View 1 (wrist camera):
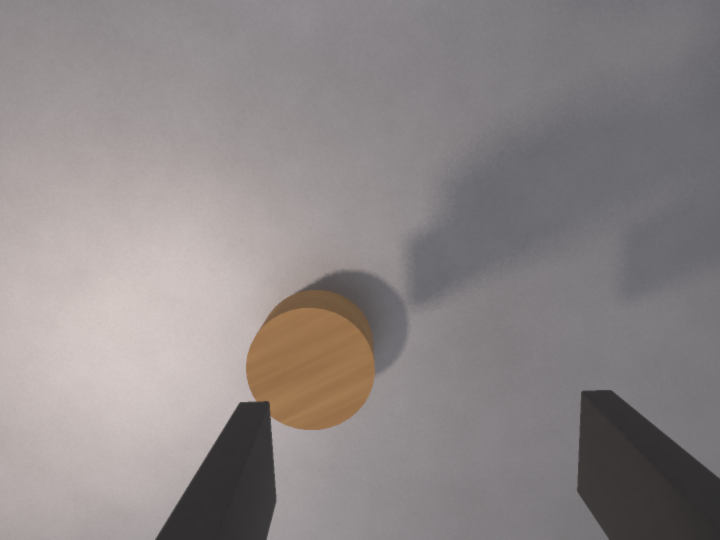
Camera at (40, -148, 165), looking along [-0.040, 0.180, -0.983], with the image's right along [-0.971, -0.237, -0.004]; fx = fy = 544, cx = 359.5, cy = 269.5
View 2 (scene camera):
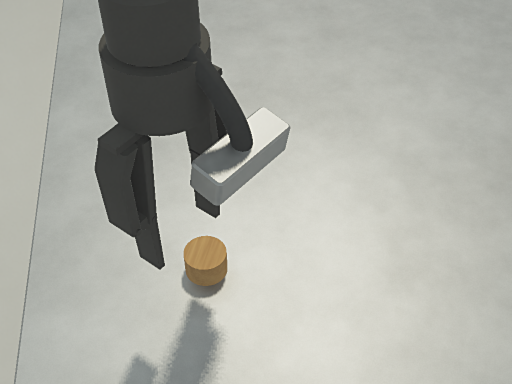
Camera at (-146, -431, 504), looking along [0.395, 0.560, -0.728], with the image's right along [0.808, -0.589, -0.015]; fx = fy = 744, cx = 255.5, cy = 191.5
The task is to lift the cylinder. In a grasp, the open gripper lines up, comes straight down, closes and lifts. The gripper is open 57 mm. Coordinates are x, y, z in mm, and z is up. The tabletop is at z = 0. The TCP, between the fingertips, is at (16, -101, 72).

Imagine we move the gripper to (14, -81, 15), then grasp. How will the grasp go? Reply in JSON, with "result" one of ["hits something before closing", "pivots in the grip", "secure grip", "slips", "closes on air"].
{"result": "hits something before closing"}

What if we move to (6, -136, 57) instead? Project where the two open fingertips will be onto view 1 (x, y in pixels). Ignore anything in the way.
(367, 270) and (651, 260)
